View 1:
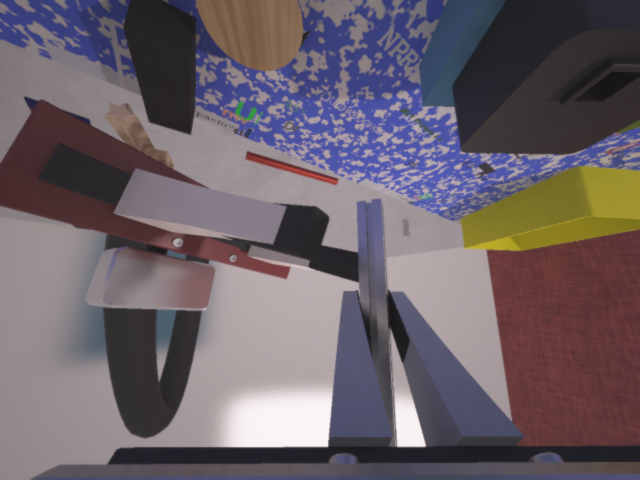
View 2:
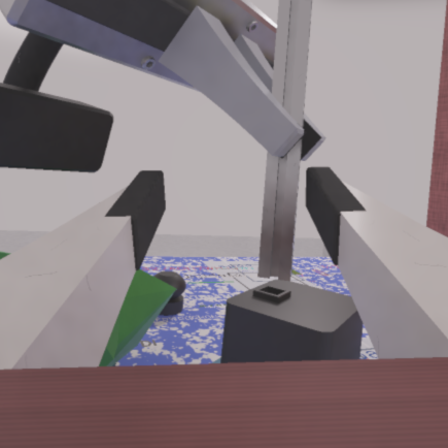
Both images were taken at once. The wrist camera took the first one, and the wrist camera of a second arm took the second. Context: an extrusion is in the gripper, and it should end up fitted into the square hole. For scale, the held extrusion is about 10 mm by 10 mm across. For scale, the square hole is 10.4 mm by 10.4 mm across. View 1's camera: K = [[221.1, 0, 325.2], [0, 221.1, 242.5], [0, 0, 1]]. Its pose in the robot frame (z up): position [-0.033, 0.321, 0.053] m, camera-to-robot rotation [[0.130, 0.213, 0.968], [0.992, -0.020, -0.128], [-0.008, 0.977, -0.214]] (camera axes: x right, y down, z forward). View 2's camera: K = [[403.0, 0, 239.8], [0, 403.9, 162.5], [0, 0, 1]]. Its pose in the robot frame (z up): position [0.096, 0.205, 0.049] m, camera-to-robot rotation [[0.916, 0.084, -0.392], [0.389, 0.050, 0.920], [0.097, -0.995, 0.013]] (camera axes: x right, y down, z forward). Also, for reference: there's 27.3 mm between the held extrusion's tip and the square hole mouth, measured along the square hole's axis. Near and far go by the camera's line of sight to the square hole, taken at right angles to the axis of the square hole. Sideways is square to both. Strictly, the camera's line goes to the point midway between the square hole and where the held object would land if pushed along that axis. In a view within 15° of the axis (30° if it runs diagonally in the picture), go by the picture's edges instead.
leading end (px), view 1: (370, 204)
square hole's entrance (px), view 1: (606, 87)
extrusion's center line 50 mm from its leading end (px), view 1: (375, 325)
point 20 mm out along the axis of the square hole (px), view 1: (624, 142)
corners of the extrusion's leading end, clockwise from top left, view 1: (356, 201), (380, 198), (383, 207), (361, 210)
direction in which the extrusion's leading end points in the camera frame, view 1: [0.01, -0.97, 0.24]
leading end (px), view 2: (275, 275)
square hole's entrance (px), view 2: (272, 290)
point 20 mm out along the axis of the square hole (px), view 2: (276, 250)
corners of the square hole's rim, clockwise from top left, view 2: (258, 290), (268, 286), (286, 290), (277, 295)
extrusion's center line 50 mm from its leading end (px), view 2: (287, 117)
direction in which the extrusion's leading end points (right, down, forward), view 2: [-0.08, 1.00, -0.03]
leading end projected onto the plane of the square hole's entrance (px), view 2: (266, 362)
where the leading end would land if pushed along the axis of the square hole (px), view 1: (368, 149)

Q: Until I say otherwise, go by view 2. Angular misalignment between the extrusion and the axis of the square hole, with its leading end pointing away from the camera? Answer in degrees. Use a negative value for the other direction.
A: -0.7

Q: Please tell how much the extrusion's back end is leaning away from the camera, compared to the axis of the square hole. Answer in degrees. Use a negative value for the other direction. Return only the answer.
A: 0.7

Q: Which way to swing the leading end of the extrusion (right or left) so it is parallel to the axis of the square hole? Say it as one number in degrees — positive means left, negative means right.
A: 1.1

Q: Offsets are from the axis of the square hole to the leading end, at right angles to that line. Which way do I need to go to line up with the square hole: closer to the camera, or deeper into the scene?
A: Deeper into the scene.

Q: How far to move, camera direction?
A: 77 mm away from the camera.

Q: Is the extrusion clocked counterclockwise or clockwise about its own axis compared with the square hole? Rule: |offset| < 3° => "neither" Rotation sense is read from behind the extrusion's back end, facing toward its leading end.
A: counterclockwise

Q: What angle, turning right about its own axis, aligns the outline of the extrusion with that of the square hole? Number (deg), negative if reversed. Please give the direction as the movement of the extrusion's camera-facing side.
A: -21.2

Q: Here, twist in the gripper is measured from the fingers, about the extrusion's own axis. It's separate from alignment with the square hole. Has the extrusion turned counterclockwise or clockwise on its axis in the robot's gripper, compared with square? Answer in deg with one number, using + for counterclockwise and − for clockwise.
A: 21.2
